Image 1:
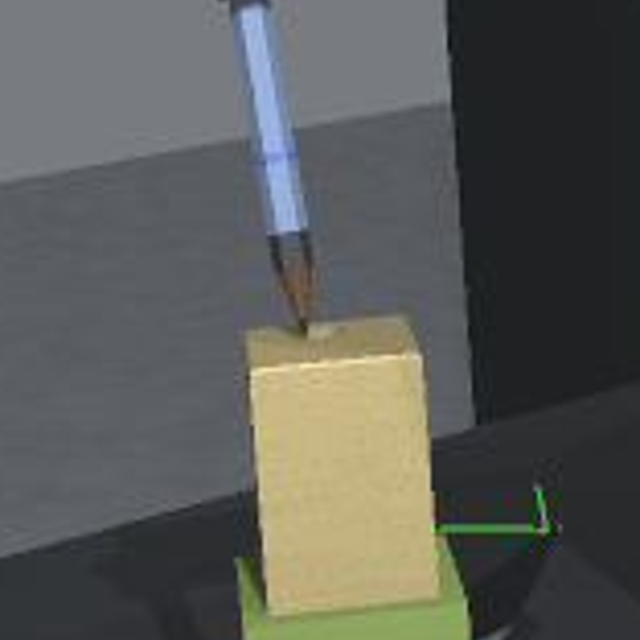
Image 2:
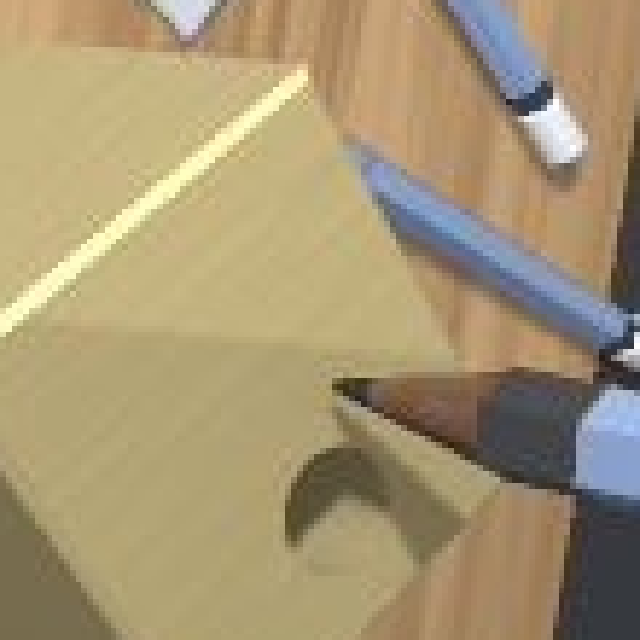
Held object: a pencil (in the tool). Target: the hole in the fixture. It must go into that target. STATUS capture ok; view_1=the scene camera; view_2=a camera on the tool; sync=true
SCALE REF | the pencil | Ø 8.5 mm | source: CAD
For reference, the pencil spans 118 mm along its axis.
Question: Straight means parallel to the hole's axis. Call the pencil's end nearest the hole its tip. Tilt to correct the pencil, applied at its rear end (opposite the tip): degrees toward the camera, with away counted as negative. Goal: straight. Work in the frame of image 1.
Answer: 10°
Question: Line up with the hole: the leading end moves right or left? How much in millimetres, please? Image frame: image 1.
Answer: right, 3 mm
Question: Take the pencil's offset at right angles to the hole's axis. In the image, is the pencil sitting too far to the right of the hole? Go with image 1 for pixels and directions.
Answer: No
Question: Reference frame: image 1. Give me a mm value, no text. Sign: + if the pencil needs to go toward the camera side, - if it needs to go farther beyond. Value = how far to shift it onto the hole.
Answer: -9
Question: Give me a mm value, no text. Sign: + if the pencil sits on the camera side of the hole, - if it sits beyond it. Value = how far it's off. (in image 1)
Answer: 9
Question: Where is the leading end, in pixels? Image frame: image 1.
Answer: [305, 334]
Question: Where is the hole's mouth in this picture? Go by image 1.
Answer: [322, 332]
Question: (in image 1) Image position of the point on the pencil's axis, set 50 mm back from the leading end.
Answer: [264, 95]
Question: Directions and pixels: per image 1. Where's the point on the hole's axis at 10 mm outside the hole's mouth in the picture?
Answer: [318, 285]
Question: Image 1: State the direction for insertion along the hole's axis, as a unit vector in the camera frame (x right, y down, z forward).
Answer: [0.06, 0.99, 0.12]
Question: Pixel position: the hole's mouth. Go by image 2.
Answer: [337, 511]
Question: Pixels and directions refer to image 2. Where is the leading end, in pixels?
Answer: [335, 385]
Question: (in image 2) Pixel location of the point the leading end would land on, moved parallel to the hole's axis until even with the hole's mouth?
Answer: [316, 382]
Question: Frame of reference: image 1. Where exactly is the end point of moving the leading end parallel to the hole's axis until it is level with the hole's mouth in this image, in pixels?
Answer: [306, 343]
